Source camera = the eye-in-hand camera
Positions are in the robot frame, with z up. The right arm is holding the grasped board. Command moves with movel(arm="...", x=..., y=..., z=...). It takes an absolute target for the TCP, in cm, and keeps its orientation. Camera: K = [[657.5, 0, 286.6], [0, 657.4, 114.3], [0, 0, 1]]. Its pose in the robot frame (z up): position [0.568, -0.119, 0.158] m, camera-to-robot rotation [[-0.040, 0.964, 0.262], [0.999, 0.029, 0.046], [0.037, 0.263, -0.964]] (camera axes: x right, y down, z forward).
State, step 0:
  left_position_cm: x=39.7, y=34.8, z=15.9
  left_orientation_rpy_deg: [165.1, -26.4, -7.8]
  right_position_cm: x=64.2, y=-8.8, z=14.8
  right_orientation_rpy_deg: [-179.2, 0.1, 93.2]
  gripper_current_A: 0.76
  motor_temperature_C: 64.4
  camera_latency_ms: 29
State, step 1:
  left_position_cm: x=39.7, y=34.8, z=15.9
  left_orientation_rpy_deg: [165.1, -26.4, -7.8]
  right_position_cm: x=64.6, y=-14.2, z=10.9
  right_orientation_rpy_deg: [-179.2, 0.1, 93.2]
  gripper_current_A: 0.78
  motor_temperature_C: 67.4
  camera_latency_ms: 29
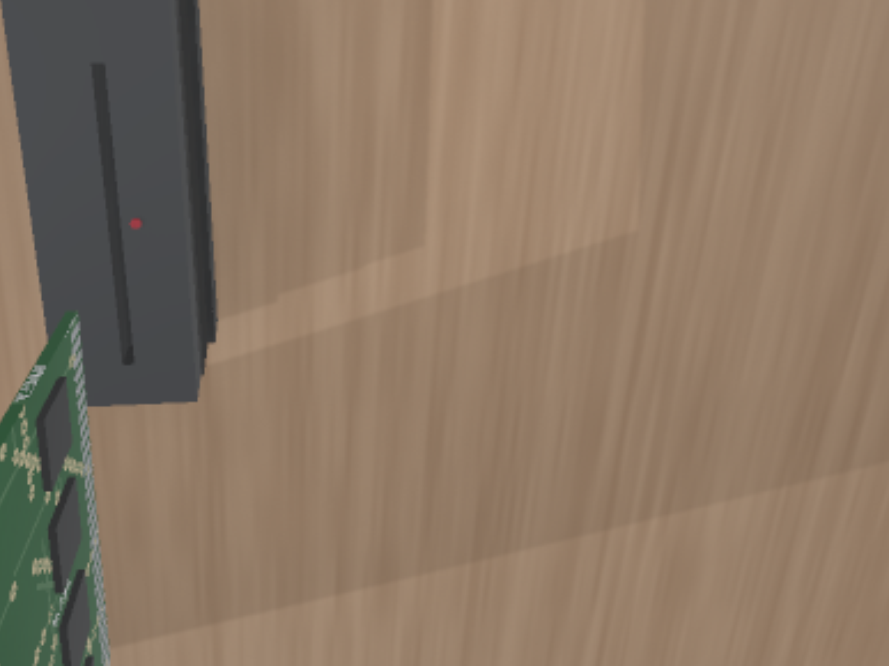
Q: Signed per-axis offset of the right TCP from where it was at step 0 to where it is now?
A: x=0.4, y=-5.4, z=-3.9
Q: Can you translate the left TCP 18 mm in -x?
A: movel(arm="left", x=37.9, y=34.8, z=15.9)
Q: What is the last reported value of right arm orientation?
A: [-179.2, 0.1, 93.2]
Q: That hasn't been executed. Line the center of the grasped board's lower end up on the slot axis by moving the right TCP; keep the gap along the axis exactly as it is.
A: movel(arm="right", x=61.9, y=-14.5, z=10.9)
